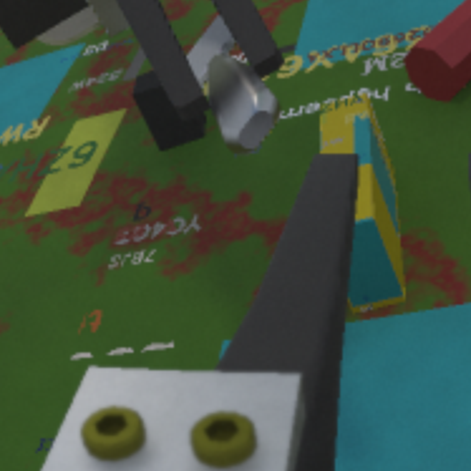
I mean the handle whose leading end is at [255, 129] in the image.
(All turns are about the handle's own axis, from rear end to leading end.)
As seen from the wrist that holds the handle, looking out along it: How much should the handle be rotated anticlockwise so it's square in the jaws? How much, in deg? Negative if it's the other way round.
+23.1
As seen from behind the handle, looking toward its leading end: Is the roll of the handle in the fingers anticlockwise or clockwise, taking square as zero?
Clockwise
